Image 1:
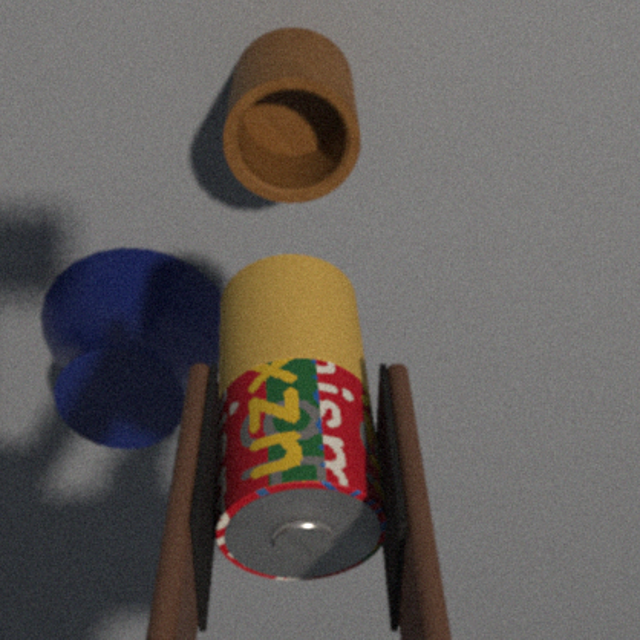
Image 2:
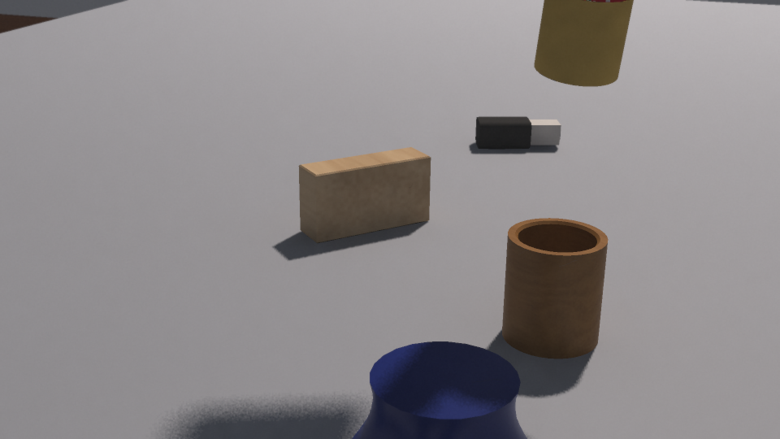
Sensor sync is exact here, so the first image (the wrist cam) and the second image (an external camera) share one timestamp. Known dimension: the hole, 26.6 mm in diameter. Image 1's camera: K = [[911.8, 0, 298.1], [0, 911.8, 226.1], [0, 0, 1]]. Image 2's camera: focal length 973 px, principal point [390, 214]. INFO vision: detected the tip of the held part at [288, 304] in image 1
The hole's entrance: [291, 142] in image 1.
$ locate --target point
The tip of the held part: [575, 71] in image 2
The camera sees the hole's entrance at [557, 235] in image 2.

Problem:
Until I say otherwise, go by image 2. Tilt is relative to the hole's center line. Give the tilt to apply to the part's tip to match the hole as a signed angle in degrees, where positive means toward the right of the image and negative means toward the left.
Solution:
+5°
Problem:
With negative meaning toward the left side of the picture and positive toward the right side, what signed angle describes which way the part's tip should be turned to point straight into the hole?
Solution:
+5°
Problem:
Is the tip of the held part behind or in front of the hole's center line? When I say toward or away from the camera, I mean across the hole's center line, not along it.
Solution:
in front
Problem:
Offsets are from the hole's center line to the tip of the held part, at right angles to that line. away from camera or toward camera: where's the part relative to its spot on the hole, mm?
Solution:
toward camera, 6.9 mm
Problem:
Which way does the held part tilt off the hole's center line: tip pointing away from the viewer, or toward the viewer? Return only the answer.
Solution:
away
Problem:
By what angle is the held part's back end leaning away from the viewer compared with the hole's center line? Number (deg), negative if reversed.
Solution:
-8
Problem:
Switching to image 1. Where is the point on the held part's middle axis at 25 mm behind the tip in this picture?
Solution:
[294, 405]
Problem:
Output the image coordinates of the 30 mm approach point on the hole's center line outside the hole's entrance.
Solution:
[291, 202]
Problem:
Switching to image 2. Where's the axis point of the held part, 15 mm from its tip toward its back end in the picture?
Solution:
[584, 24]
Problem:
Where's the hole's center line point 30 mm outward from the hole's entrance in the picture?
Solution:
[564, 150]
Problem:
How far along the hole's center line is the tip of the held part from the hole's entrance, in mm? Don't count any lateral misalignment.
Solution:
57.9 mm
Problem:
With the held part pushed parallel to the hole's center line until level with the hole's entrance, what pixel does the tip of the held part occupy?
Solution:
[561, 244]
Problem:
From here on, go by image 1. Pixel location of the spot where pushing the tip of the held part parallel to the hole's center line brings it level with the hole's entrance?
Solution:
[290, 169]
